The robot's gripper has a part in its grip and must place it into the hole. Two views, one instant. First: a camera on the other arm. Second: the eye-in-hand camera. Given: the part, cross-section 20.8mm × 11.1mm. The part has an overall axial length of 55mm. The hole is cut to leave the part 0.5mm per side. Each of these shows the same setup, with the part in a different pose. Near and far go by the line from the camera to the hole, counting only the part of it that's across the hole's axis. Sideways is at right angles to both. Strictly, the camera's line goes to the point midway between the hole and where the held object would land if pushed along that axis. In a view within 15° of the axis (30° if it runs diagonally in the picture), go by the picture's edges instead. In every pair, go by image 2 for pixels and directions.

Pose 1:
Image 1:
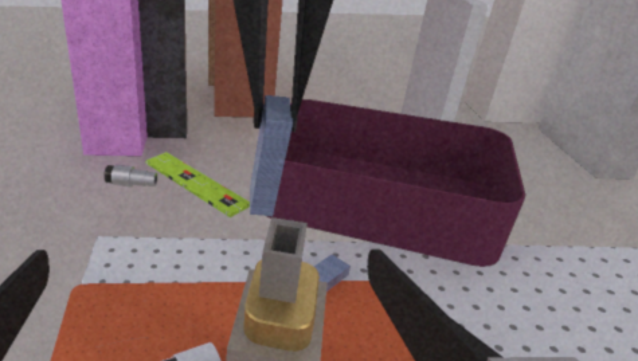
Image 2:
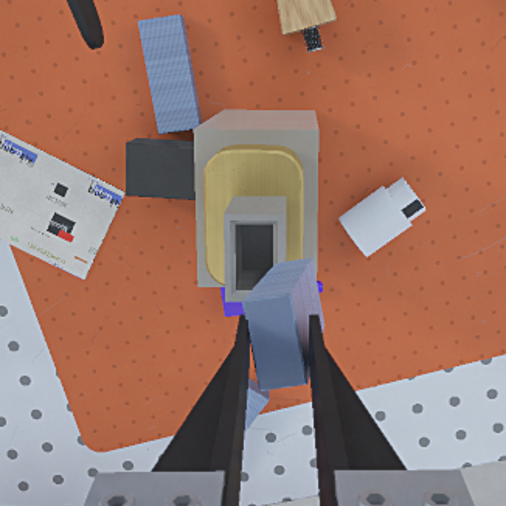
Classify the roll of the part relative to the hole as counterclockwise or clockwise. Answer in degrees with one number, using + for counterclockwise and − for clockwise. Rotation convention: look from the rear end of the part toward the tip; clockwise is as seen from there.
11
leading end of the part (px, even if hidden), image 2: [300, 294]
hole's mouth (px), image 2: [254, 259]
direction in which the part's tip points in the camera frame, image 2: [0.11, -0.10, 0.99]

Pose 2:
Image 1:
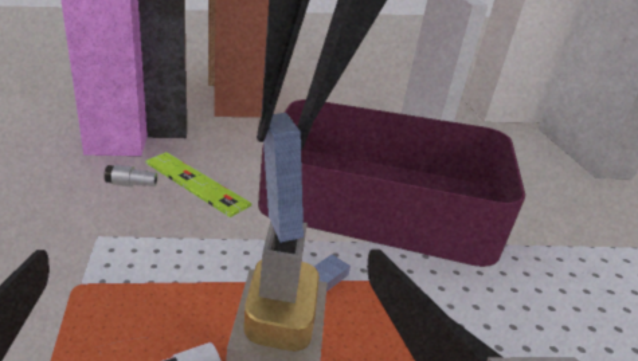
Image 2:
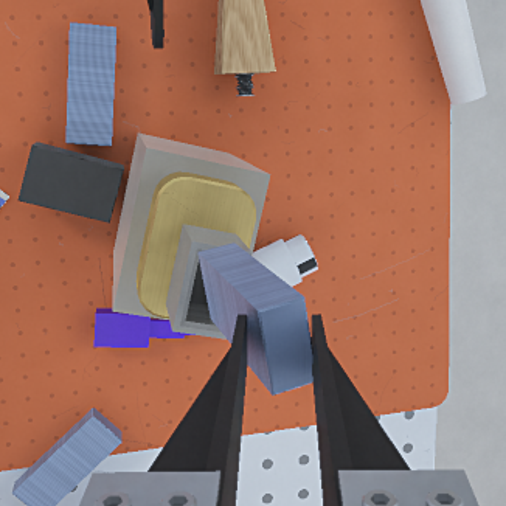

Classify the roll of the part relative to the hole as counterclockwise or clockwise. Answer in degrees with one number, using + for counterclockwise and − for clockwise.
23
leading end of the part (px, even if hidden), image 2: [222, 280]
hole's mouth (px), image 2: [212, 291]
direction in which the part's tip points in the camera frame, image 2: [-0.36, -0.20, 0.91]

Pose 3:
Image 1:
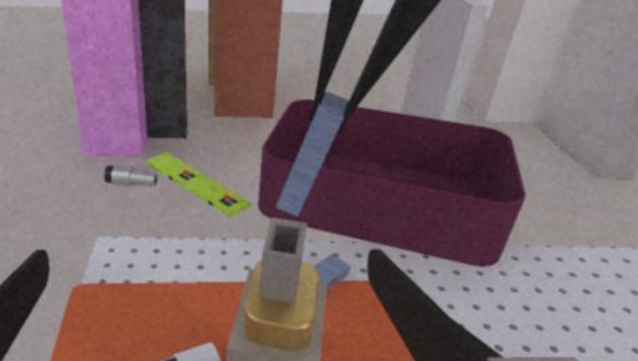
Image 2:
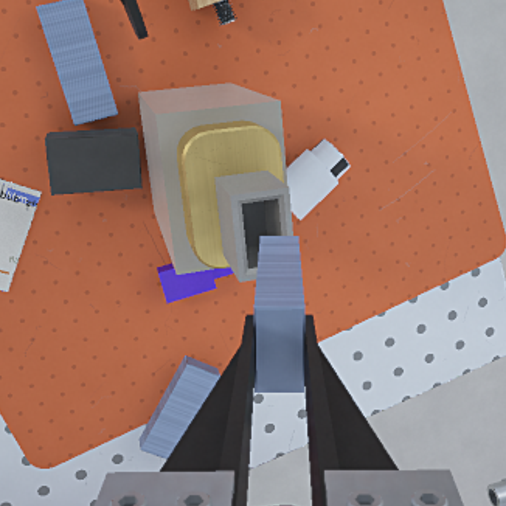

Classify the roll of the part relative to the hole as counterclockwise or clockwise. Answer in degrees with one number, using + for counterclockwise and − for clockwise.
-5
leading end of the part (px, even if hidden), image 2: [279, 269]
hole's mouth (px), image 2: [264, 235]
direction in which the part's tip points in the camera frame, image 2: [-0.02, -0.27, 0.96]
